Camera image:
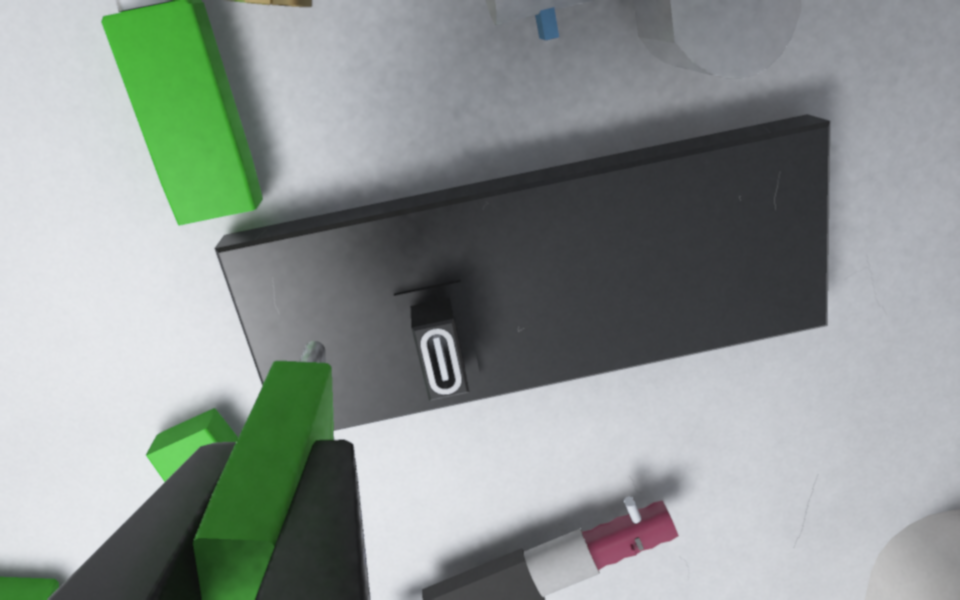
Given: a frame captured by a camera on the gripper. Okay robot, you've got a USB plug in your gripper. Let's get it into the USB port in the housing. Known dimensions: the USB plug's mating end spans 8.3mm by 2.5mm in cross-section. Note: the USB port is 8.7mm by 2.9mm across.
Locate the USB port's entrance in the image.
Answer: (441, 362)
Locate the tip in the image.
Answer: (316, 368)
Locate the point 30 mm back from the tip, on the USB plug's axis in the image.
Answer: (252, 550)
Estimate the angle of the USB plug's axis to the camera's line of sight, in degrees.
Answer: 34 degrees
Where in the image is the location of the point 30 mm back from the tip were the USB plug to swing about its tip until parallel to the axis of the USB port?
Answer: (282, 528)
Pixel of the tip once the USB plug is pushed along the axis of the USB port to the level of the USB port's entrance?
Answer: (321, 344)
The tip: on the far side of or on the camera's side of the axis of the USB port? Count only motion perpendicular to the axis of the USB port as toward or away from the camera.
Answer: camera's side
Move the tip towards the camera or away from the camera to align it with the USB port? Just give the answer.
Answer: away
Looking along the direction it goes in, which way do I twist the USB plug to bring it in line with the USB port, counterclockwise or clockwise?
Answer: Twist it 14° counterclockwise.
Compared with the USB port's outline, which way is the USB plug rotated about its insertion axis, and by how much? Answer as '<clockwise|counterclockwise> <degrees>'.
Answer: clockwise 14
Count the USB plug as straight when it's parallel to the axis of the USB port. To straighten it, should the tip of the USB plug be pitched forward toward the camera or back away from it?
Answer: The tip should be pitched back away from the camera.
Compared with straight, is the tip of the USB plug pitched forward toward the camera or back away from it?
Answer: The tip is pitched forward toward the camera.
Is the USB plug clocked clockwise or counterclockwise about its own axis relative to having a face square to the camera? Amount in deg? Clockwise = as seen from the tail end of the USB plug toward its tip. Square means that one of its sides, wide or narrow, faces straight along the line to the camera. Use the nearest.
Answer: counterclockwise, 18 degrees
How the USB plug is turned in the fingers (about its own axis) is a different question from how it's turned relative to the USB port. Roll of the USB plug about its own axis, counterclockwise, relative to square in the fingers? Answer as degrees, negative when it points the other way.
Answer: -5
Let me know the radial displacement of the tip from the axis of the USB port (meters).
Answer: 0.016 m
